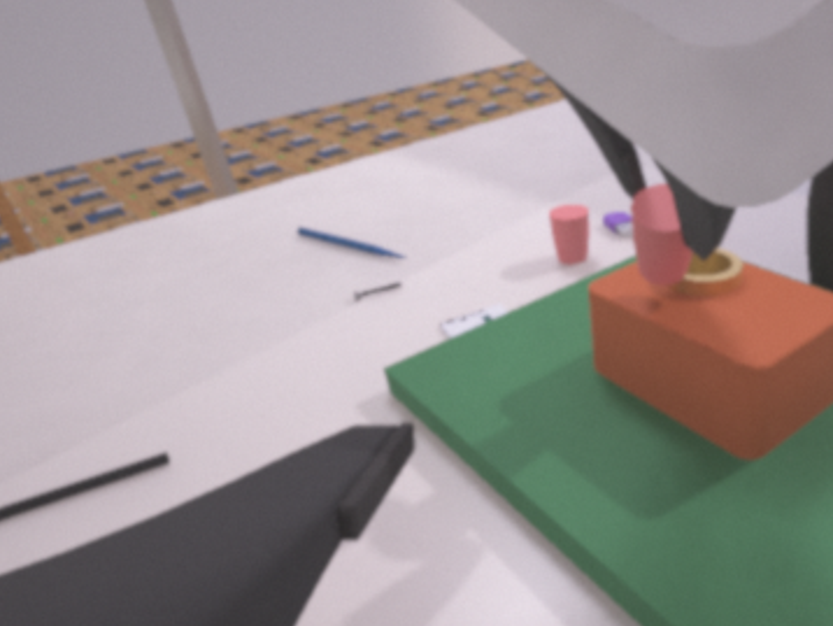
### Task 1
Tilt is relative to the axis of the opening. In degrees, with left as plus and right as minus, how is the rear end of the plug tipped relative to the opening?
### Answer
-2.9°
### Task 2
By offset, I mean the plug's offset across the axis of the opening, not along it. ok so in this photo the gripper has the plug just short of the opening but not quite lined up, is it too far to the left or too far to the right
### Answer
too far to the left
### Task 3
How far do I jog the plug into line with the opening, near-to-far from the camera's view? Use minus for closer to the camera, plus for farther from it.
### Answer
+12 mm
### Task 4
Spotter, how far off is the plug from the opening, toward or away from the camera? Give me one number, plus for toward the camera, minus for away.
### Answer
+12 mm
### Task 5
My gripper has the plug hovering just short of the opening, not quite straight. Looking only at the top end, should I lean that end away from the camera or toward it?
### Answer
Away from the camera.
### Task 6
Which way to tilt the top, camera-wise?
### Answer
Away from the camera.
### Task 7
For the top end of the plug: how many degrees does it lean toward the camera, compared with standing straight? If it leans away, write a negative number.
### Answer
+20.7°
